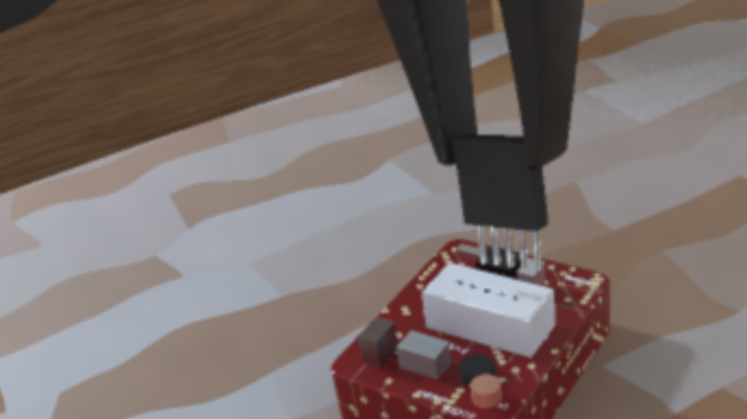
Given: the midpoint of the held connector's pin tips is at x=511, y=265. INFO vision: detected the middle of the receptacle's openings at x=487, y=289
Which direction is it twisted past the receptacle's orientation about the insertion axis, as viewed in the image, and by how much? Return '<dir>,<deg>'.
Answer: clockwise,6
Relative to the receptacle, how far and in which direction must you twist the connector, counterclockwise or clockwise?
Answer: Twist it 6° counterclockwise.
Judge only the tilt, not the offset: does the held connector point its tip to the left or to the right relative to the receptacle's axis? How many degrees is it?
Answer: 3° right
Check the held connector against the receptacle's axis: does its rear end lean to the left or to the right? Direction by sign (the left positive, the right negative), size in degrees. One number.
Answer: 3
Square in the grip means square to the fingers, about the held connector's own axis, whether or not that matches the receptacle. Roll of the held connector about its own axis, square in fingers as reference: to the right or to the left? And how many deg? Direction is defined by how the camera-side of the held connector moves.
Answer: 3° left
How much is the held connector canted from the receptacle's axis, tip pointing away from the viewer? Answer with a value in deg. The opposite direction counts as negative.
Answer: -15
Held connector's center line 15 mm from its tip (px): x=502, y=198
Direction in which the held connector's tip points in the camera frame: [0.13, 0.93, 0.33]
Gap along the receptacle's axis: 7.1 mm
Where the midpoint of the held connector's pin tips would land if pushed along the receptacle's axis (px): x=512, y=292
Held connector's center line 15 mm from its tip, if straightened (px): x=507, y=205
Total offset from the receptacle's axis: 5.7 mm
